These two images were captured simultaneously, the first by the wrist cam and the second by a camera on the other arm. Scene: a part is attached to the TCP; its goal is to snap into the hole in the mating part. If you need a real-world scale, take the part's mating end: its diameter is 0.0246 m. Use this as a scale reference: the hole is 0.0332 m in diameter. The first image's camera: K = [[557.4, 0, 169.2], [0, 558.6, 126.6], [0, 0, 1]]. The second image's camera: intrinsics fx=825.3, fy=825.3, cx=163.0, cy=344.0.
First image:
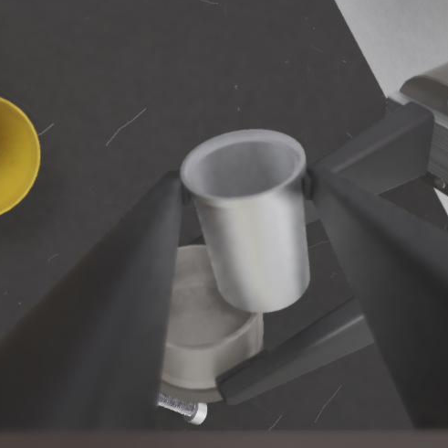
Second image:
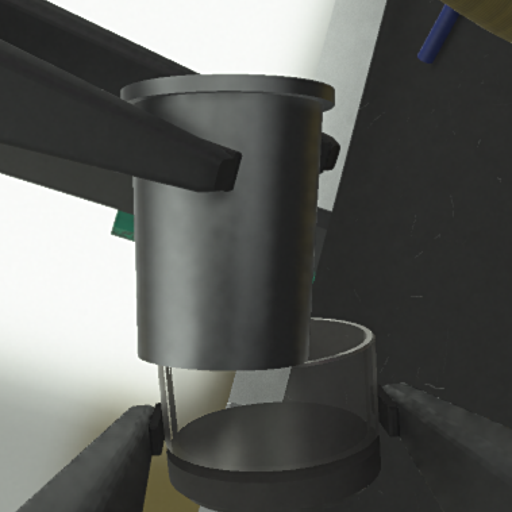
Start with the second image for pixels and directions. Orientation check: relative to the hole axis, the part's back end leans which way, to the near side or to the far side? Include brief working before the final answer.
If it were straight, the part would be seen about 76° from end-on
It's seen about 81° from end-on
Its back end leans 81 - 76 = 5° to the far side, so its leading end points to the near side
Answer: far side

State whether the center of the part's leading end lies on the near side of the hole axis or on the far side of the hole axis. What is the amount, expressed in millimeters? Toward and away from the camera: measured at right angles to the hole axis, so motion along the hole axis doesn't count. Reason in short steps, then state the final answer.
The second image: leading end at [222, 356], hole at [263, 340]
The first image: leading end at [262, 276], hole at [195, 291]
Let g be the gap along the axis, d the offset away from the second image's camera, and s the offset to the right in the second image
s ≈ -6.5 mm
In the second image it looks -1.8 mm out along the axis: 0.97 g + 0.23 d + 0.01 s = -1.8
In the first image it looks 18.3 mm across the axis (right is positive): -0.91 d - 0.41 s = 18.3
Solving: g = 2.3 mm, d = -17.2 mm
Answer: near side, 17.2 mm

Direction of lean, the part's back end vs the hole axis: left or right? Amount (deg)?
right, 6°

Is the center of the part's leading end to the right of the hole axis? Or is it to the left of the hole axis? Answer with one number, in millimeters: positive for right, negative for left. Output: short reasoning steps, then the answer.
Leading end at [222, 356], hole at [263, 340]
Gap along the axis ≈ 2.2 mm
Pushed straight in, it lands at [223, 370]
Its miss has a component of 42.1 px left
Scale that way ≈ 6.47 px/mm
Offset = 42.1 / 6.47 = 6.5 mm
Answer: -6.5
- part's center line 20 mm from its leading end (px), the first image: [251, 217]
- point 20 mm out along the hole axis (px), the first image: [189, 235]
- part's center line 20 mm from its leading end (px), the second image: [224, 216]
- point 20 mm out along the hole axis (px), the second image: [254, 218]
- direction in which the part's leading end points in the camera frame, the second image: [-0.01, 0.99, 0.14]
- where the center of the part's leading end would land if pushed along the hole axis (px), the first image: [262, 282]

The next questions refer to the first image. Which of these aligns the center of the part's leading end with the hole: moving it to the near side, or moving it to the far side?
near side

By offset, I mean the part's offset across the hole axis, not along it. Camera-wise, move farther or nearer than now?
Nearer
